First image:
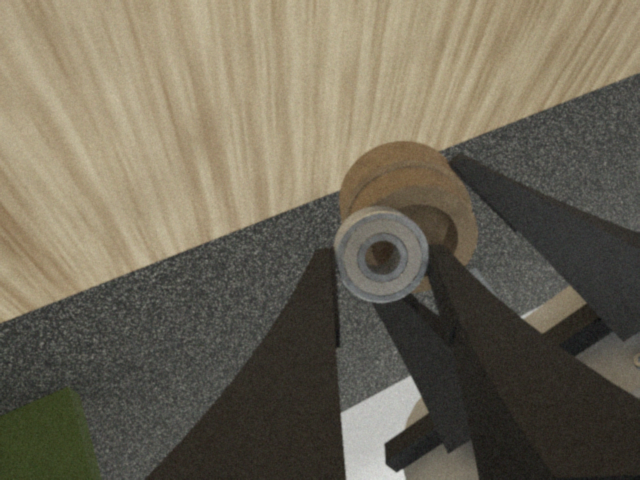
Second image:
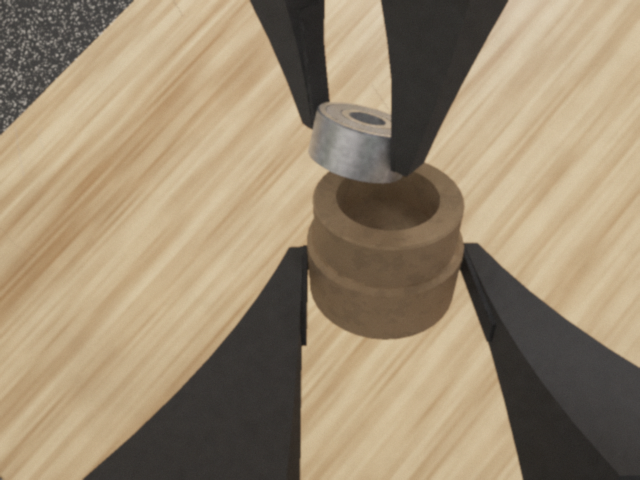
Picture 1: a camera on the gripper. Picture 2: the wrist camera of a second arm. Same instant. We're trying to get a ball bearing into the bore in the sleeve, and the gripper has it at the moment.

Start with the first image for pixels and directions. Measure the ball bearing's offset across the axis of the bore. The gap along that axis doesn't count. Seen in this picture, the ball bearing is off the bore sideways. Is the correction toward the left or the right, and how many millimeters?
Toward the right, 8.1 mm
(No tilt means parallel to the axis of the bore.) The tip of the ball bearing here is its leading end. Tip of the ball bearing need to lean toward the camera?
Yes
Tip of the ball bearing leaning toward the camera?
No
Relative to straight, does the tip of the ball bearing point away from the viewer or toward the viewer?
away
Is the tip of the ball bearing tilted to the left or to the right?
The tip is tilted to the left.
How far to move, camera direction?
3.2 mm away from the camera.
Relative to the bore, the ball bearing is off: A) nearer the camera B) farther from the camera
A
